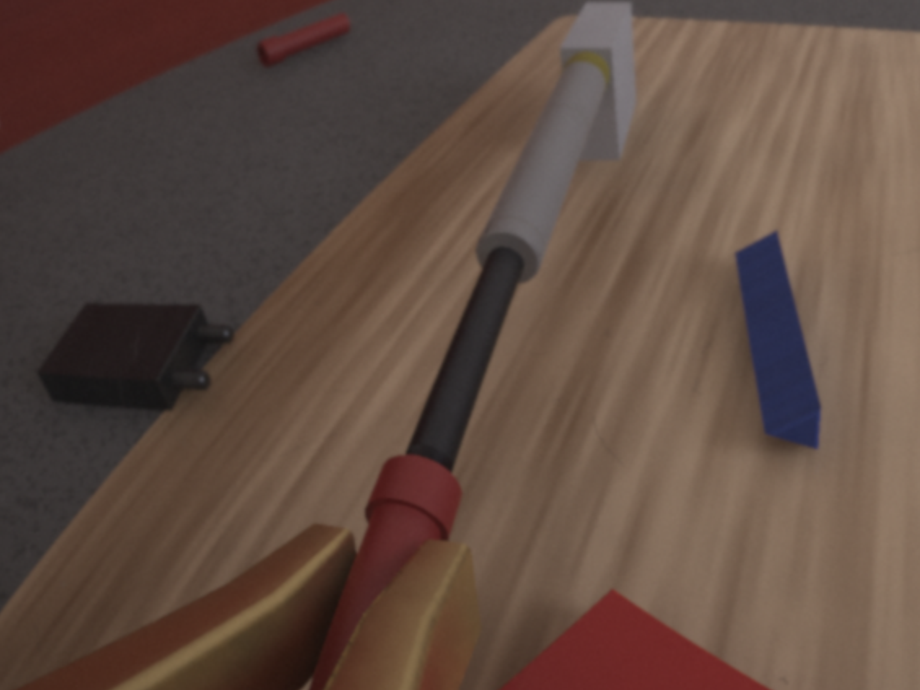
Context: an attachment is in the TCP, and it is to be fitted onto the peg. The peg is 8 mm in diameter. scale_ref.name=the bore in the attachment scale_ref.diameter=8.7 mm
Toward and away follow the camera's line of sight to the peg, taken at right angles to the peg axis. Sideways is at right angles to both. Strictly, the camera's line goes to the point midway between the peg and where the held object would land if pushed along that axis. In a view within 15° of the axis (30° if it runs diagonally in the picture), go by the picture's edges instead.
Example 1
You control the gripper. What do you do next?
It's lined up and straight, so guide it straight on.
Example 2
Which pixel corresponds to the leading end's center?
(421, 481)
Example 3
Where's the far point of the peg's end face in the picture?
(423, 477)
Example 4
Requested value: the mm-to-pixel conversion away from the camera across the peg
3.7
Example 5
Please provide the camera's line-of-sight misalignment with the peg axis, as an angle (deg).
53
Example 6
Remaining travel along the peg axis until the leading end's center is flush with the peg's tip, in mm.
2.8 mm
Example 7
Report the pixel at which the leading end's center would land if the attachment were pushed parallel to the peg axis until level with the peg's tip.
(426, 468)
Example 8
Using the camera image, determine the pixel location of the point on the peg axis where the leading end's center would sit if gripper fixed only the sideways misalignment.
(421, 481)
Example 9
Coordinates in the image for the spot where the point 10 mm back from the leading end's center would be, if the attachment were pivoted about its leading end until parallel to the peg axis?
(404, 531)
